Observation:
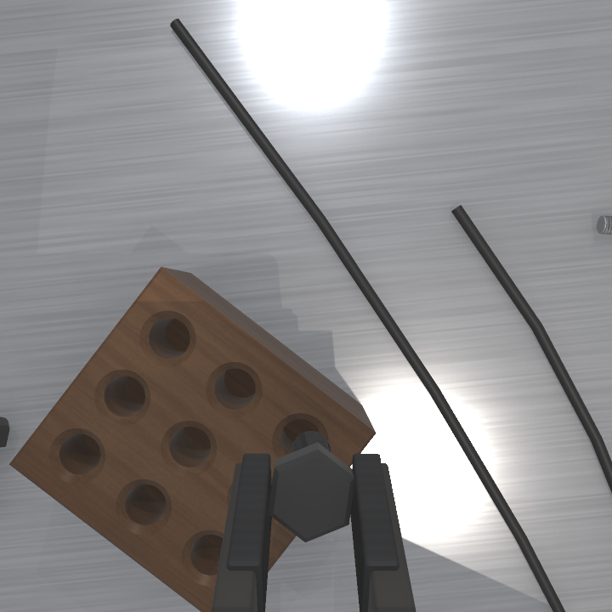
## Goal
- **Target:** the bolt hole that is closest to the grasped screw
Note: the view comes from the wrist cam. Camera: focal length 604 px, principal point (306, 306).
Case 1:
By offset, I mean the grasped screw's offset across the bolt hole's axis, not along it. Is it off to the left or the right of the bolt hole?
right
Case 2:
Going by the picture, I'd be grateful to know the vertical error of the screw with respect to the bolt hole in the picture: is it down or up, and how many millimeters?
Down, 0.9 mm
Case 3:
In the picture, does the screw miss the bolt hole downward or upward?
It misses downward in the picture.
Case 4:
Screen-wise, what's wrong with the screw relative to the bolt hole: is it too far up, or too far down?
It's too far down on the screen.
